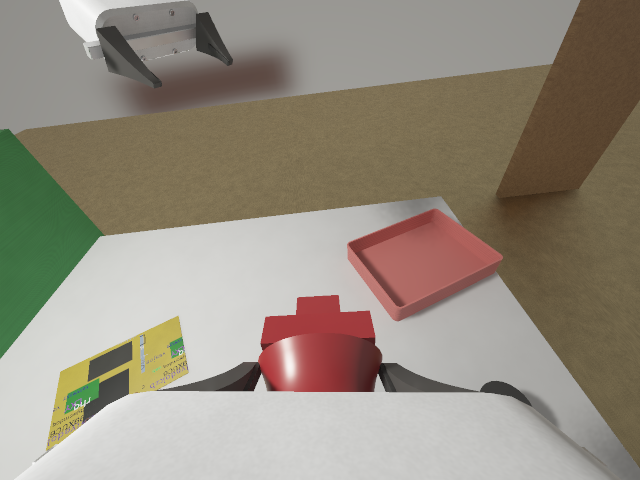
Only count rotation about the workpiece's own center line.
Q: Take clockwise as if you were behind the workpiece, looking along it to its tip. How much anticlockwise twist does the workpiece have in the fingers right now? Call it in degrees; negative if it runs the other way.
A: 4
